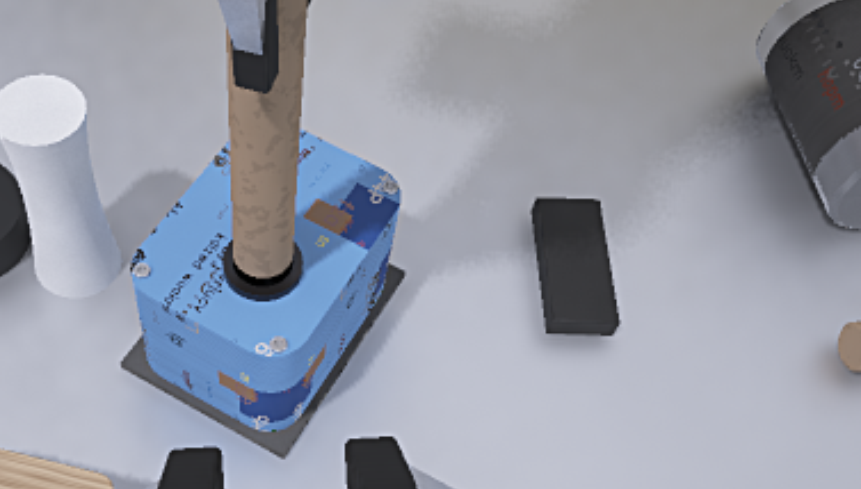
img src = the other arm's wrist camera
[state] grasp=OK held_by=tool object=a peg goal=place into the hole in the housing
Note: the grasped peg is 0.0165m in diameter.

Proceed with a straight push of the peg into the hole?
Yes. It's lined up and straight, so push it straight in.
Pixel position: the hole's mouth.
(262, 261)
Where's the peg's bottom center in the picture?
(262, 254)
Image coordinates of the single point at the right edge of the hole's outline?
(292, 262)
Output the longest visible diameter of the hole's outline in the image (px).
60 px
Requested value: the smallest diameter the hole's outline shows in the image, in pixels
50 px
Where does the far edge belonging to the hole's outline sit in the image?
(263, 236)
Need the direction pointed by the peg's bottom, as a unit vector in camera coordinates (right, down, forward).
[-0.06, 0.49, 0.87]
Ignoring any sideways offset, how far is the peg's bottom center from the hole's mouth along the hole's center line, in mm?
3 mm
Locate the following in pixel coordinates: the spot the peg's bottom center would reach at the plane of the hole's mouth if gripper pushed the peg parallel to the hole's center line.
(262, 261)
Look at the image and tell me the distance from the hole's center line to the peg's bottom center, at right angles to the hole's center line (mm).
0 mm
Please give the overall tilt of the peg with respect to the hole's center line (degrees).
0°
